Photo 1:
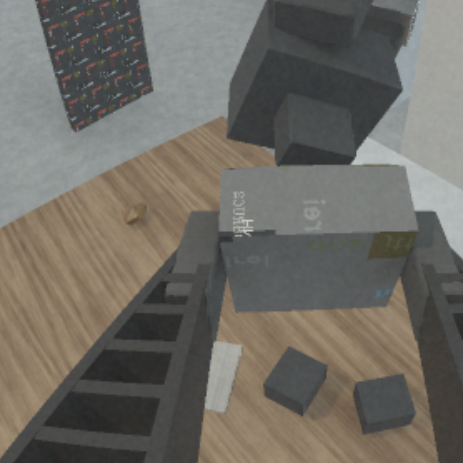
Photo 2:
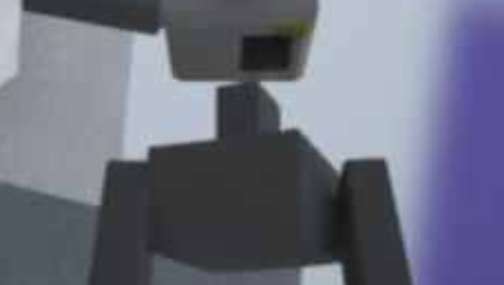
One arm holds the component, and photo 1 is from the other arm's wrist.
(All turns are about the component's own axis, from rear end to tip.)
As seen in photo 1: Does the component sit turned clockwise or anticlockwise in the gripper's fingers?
Clockwise
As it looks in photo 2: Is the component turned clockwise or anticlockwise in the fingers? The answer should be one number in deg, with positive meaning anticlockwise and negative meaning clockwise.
22
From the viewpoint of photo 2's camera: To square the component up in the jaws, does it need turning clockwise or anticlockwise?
Clockwise
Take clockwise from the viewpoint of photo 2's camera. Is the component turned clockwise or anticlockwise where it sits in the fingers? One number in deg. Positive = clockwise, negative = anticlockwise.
-22
